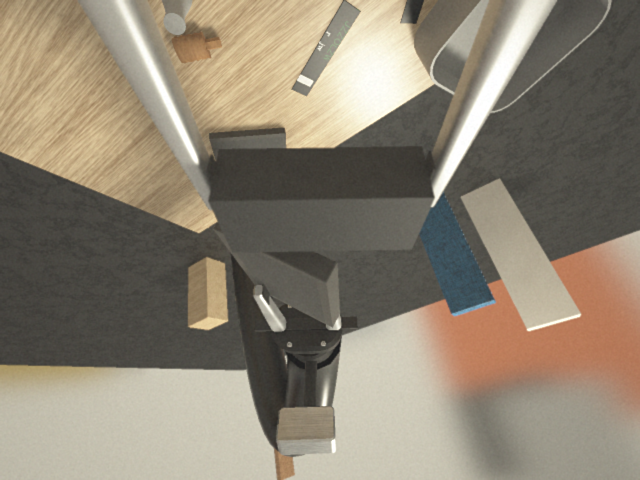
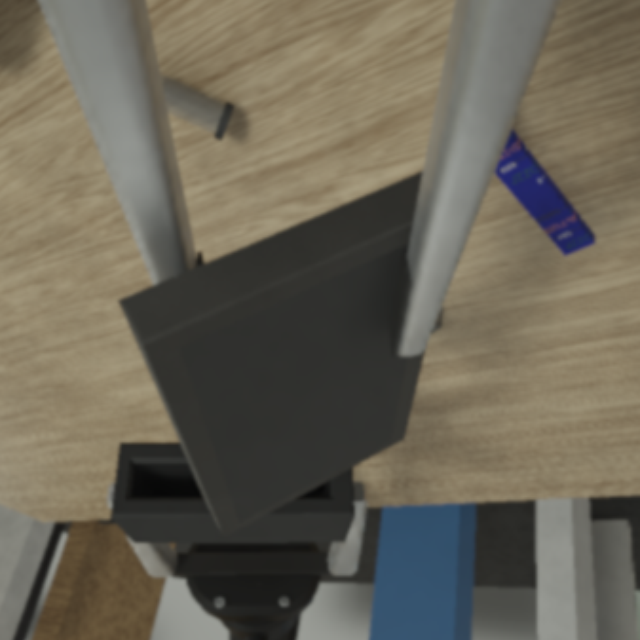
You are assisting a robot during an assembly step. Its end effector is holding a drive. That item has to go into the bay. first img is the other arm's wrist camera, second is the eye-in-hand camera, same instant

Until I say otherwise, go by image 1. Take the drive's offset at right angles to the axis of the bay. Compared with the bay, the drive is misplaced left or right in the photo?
Left
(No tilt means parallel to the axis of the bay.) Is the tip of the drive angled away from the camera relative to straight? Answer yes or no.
no
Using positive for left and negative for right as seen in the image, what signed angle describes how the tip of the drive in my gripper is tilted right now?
4°
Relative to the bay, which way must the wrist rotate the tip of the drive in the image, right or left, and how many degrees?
Right, 4 degrees
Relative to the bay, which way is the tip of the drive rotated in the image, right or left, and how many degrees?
Left, 4 degrees
